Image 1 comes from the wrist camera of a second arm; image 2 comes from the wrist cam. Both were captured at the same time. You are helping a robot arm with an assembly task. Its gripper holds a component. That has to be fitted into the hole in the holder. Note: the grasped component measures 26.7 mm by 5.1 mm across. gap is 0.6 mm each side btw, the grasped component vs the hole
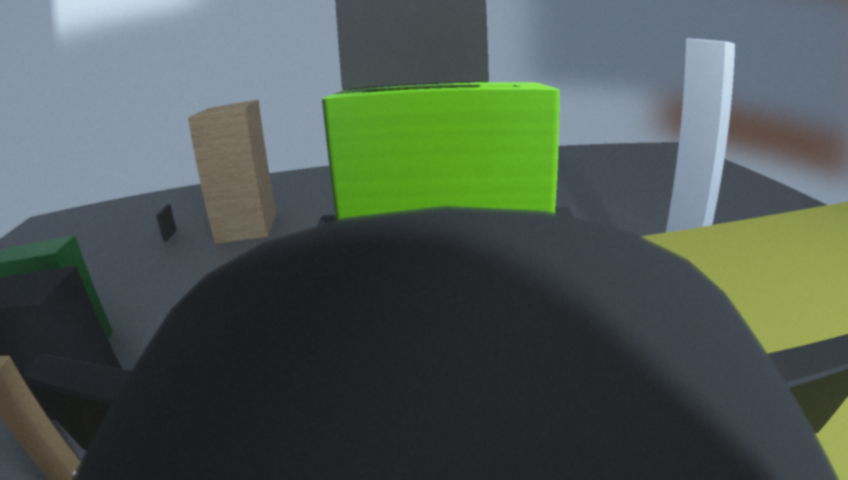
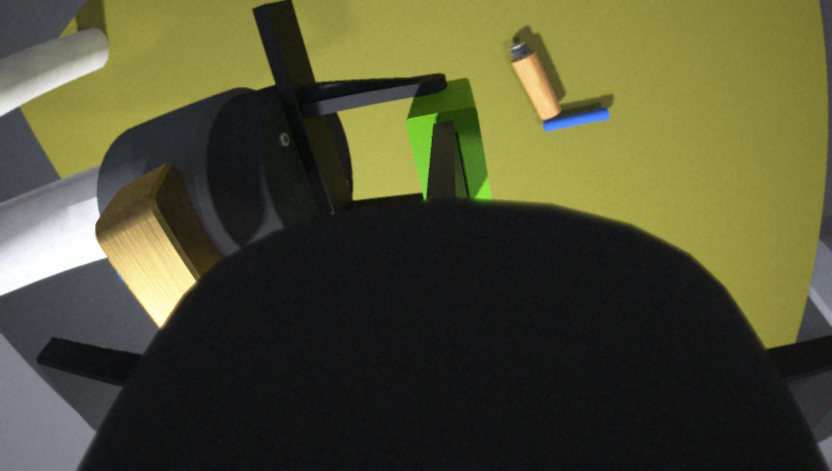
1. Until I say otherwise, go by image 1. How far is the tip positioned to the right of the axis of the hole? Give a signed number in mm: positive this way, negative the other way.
-4.6
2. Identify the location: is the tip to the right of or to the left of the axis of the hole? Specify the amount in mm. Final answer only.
left, 4.6 mm
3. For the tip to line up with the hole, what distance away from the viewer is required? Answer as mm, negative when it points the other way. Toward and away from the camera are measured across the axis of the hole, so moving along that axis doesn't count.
-0.4
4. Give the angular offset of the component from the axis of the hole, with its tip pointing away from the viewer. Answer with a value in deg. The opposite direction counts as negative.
0
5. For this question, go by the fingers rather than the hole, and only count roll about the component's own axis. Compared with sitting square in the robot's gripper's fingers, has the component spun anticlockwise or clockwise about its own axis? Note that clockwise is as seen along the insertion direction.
anticlockwise
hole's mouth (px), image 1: [440, 86]
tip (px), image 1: [415, 84]
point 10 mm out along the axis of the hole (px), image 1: [437, 33]
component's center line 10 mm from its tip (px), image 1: [412, 31]
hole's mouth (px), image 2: [454, 181]
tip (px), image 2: [452, 167]
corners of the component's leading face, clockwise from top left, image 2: [433, 123], [452, 119], [469, 208], [451, 211]
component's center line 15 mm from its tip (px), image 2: [453, 192]
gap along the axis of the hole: 0.7 mm
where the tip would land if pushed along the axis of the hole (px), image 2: [452, 166]
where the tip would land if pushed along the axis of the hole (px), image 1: [415, 87]
